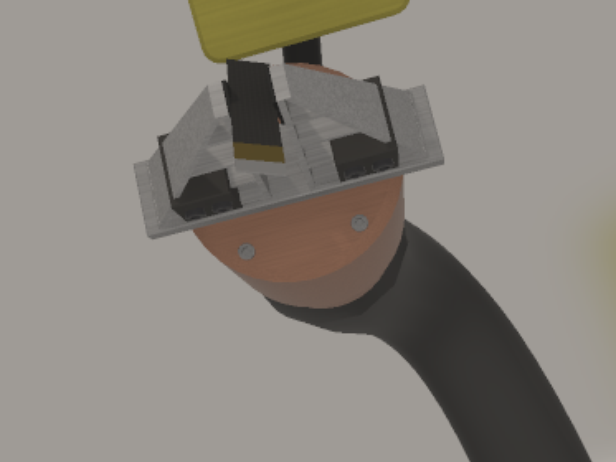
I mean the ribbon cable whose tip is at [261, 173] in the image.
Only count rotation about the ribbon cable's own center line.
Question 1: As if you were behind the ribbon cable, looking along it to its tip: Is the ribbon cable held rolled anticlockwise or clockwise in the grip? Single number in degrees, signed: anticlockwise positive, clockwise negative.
+25
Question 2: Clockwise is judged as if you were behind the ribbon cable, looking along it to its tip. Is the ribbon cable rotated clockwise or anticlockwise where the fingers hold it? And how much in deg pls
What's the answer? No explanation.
anticlockwise, 25°
